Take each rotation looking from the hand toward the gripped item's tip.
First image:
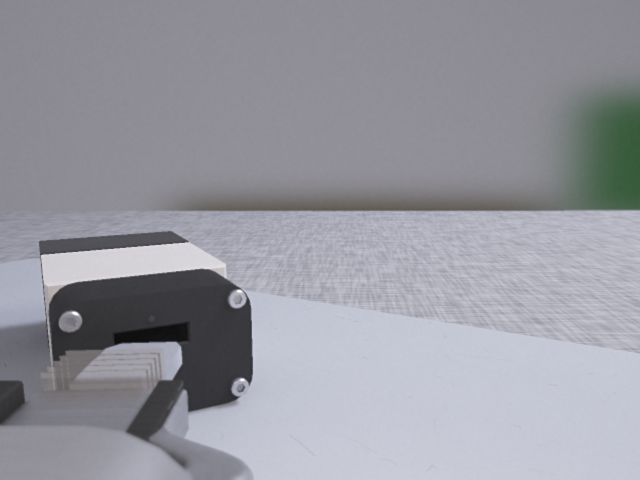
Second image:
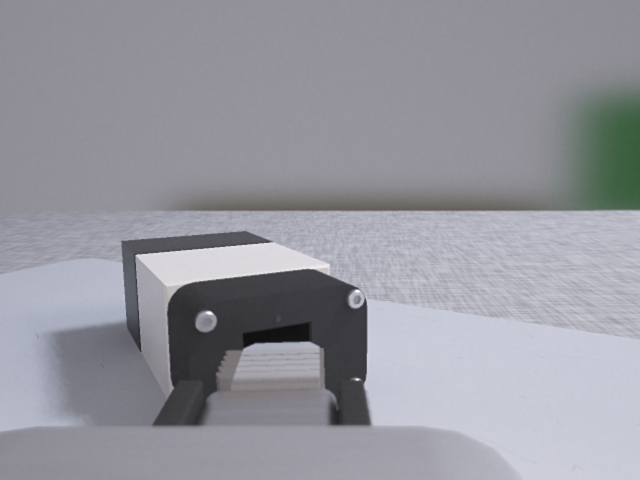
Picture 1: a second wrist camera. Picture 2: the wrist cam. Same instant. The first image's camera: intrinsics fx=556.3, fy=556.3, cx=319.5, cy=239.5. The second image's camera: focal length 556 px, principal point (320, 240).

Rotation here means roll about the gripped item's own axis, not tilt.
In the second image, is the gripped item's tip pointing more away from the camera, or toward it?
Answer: away
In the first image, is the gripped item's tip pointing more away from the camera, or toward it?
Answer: away
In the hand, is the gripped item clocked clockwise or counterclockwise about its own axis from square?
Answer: counterclockwise
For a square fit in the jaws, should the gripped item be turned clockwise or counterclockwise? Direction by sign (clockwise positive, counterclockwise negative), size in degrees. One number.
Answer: 2
